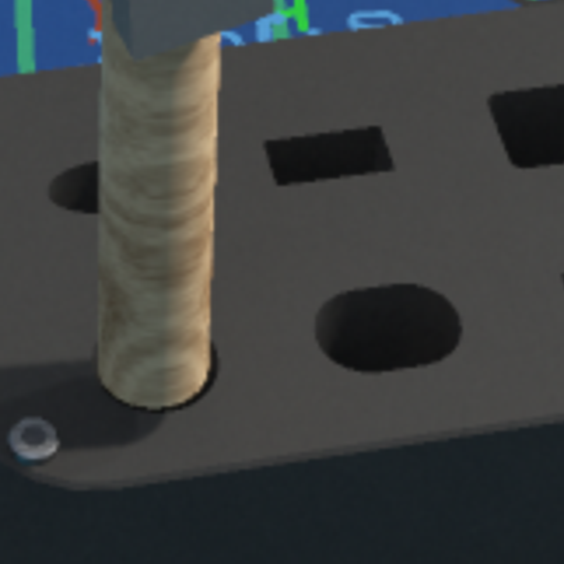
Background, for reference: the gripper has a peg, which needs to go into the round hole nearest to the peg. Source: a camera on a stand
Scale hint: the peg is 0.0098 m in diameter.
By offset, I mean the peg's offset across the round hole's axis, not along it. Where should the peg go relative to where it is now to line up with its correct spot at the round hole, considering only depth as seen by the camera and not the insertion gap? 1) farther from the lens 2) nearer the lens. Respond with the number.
1
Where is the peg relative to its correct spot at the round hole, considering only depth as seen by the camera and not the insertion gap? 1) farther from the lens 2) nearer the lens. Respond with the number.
2
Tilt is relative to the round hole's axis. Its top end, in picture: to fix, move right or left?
right
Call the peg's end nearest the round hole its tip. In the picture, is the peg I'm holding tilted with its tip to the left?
No
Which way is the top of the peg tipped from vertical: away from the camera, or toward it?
away
